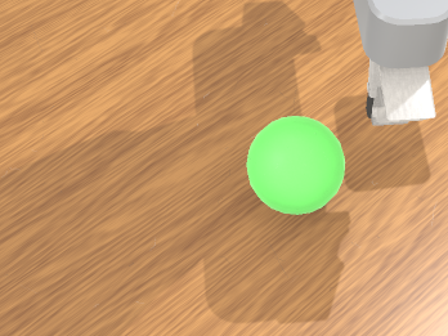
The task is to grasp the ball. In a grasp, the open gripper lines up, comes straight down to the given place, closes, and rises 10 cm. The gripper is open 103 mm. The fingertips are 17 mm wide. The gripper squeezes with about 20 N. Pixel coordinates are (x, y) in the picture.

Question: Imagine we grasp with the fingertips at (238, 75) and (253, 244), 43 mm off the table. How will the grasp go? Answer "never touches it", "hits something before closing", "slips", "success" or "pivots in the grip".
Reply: slips
